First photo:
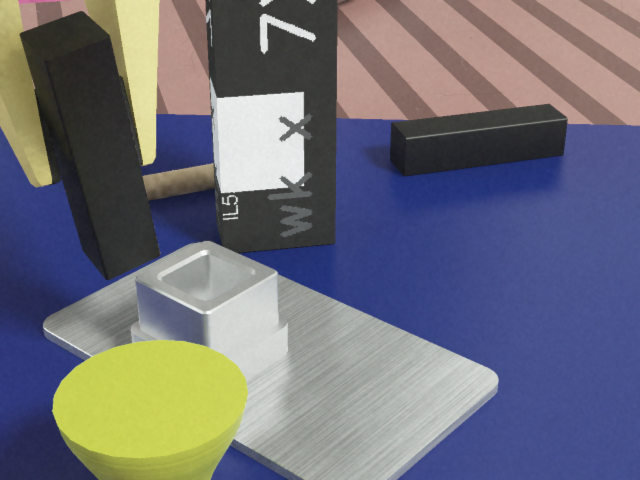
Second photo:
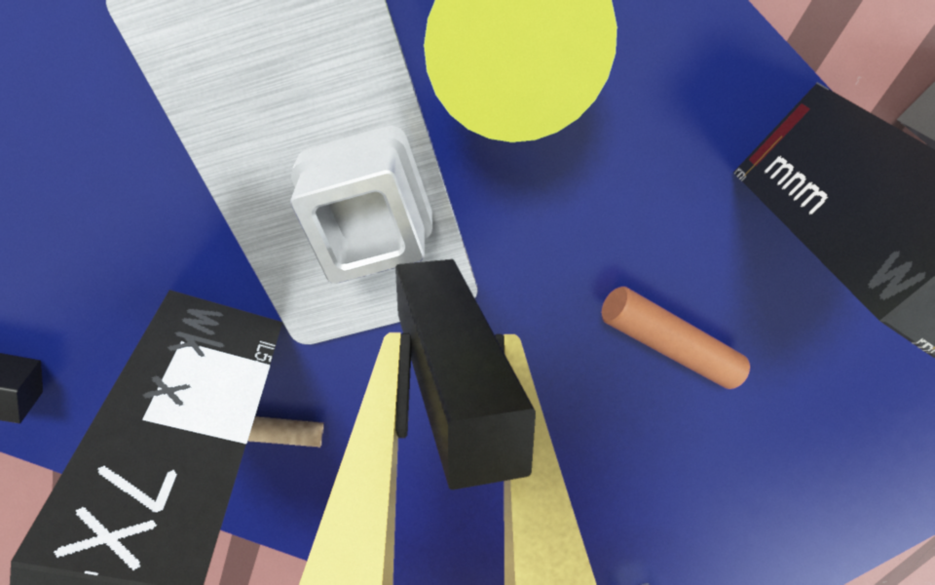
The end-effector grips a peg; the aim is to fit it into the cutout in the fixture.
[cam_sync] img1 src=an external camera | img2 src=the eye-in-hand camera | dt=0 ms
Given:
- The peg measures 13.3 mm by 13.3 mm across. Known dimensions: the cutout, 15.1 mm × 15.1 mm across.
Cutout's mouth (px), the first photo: (206, 274)
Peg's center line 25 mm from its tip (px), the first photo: (97, 160)
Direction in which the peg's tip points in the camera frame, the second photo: [-0.24, -0.45, 0.86]
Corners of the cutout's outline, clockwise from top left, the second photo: (312, 210), (380, 191), (403, 251), (339, 268)

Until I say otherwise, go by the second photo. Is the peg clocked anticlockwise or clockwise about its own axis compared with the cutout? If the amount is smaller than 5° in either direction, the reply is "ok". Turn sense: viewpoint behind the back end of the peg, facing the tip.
Clockwise
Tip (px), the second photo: (426, 288)
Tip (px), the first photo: (121, 252)
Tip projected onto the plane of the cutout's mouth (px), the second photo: (426, 278)
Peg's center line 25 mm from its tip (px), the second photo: (449, 347)
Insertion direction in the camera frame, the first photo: [0.00, 0.87, 0.48]
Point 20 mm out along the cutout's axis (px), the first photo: (201, 192)

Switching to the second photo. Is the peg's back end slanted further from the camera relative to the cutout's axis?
No

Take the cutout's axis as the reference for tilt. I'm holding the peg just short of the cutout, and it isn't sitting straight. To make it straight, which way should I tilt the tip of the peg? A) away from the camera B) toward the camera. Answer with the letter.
B

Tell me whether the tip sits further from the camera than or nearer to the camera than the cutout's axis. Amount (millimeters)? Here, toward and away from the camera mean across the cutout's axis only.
Further, 10.9 mm

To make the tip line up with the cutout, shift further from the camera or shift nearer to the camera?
Nearer
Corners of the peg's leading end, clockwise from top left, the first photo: (81, 249), (135, 224), (161, 255), (106, 281)
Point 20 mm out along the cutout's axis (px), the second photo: (350, 282)
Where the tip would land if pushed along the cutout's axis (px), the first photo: (122, 268)
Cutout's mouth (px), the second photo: (359, 231)

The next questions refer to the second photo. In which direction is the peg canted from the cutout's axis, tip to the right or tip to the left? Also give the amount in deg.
Left, 9°

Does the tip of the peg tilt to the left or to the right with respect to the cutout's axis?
Left
